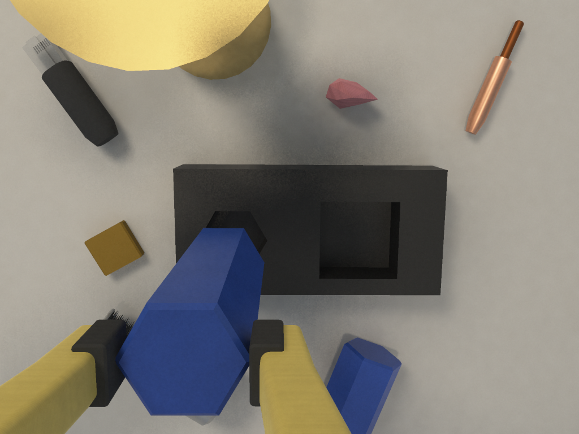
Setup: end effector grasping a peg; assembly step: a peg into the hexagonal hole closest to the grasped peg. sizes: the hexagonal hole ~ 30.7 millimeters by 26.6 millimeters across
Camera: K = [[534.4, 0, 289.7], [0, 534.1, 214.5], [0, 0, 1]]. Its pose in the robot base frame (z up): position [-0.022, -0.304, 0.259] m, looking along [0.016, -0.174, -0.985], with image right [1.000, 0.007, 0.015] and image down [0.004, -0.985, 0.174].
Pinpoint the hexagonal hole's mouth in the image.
(233, 240)
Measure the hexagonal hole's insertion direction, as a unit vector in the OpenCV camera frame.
[-0.01, -0.17, 0.98]
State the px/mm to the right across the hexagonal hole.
2.2
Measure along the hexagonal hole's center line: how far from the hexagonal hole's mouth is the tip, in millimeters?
Unclear from nearly end-on: roughly 25 to 50 mm. A look from the side would settle it.
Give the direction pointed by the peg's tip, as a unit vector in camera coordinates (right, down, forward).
[-0.02, -0.16, 0.99]
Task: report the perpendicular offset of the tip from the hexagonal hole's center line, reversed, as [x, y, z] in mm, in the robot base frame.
[0.0, 0.0, 0.0]
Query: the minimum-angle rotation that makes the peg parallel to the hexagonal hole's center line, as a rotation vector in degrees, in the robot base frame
[1, 0, 0]
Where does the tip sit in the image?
(224, 261)
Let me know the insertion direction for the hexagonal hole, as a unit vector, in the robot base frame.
[0.00, 0.00, -1.00]
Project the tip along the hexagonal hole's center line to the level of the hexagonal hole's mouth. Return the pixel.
(233, 240)
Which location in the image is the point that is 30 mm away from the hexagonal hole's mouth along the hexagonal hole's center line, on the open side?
(226, 257)
